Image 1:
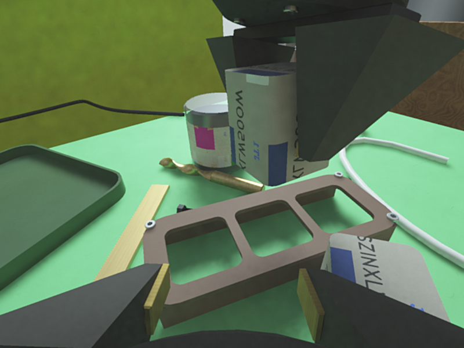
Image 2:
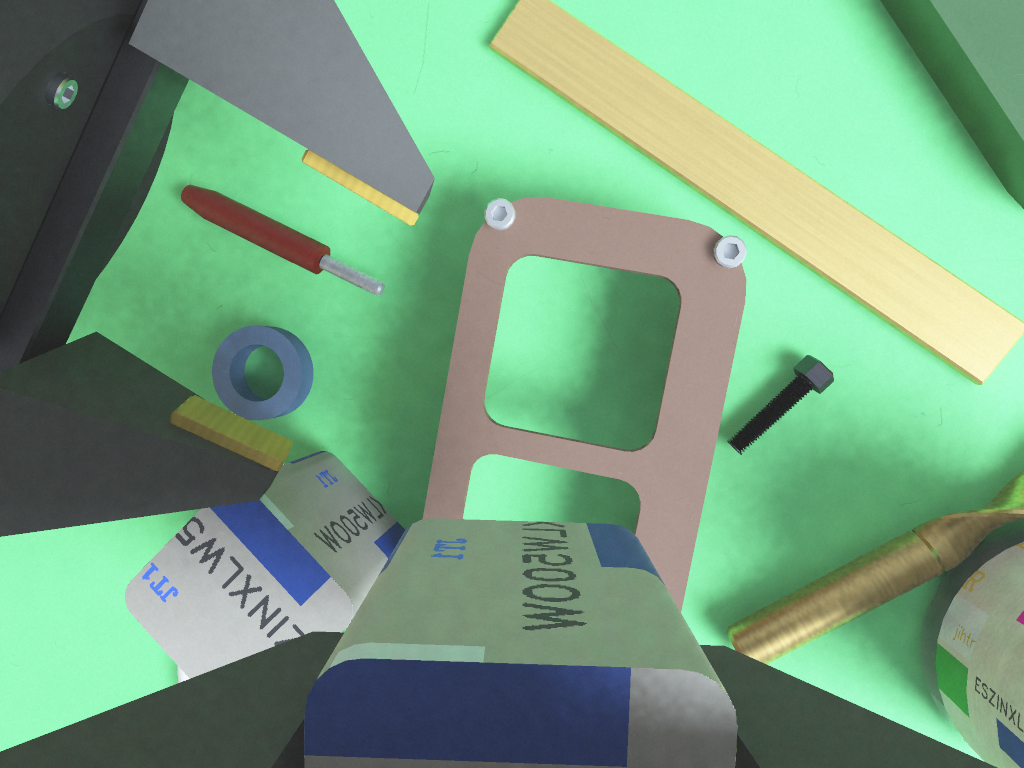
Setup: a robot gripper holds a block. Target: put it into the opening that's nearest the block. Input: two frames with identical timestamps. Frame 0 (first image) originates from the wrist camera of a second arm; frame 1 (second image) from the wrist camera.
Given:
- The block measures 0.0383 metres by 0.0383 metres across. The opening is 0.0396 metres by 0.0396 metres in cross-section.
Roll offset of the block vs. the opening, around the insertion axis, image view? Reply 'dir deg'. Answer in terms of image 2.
ccw 9

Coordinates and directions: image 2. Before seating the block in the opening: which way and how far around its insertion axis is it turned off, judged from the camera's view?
counterclockwise 9°

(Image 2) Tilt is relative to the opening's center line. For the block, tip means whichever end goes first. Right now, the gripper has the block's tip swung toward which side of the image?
Left
